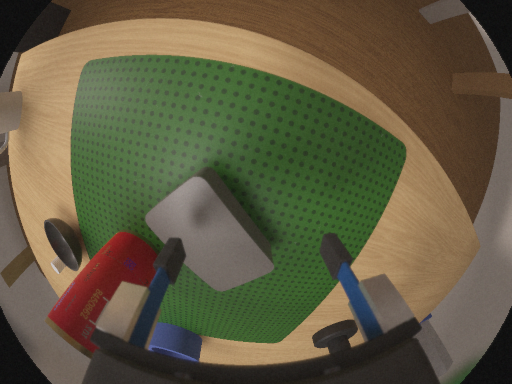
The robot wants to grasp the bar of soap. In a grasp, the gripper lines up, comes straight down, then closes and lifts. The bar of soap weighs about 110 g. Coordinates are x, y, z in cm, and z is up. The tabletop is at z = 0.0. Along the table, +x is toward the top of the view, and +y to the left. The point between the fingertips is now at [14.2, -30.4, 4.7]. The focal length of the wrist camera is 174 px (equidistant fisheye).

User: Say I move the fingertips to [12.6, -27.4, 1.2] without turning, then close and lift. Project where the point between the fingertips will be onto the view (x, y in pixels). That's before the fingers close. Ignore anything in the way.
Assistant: [212, 235]

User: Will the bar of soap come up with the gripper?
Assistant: Yes.

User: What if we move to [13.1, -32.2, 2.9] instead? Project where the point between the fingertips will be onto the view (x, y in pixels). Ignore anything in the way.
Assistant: [279, 242]

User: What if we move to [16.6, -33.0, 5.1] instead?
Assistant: [309, 209]
